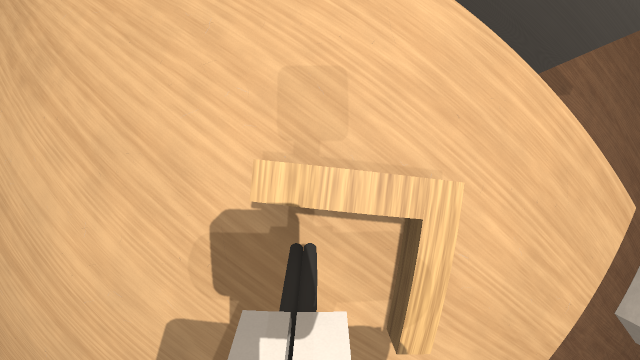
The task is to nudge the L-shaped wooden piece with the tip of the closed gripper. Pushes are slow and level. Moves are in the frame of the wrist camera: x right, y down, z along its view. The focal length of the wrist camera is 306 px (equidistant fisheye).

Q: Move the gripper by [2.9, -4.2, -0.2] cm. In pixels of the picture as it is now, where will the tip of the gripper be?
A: [361, 180]

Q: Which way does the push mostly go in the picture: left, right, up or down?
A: up

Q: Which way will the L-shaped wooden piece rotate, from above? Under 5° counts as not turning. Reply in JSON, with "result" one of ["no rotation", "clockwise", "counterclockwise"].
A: {"result": "clockwise"}

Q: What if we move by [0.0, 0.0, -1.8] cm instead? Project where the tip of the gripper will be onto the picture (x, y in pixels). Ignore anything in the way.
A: [302, 271]
